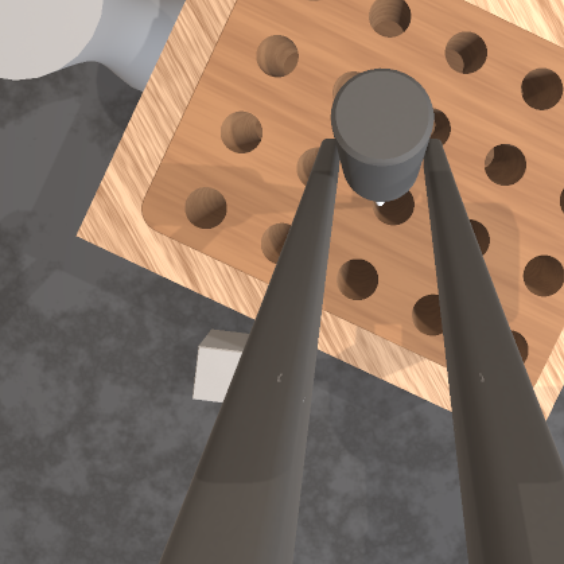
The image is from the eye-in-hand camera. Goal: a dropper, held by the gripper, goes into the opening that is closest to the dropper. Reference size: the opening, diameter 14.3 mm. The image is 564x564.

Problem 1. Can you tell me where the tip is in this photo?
(379, 202)

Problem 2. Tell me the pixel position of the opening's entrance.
(393, 204)

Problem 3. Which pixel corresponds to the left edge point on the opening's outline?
(372, 204)

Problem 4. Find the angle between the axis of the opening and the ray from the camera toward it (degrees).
10

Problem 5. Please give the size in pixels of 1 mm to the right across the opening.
2.9

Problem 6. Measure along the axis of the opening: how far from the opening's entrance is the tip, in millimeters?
Unclear when looking along the axis: about 0 to 17 mm. A side view would help.

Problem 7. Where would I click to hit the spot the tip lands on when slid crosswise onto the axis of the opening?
(393, 205)

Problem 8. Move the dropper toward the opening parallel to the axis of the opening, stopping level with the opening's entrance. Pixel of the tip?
(379, 201)

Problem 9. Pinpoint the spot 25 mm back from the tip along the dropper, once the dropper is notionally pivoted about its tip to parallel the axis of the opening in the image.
(379, 216)

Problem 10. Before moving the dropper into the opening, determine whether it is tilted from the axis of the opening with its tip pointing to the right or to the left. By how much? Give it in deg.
0°

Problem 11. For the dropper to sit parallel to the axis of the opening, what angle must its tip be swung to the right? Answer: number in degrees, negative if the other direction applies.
0

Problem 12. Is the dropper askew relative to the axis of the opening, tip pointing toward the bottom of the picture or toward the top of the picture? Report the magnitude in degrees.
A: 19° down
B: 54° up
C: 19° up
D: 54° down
A
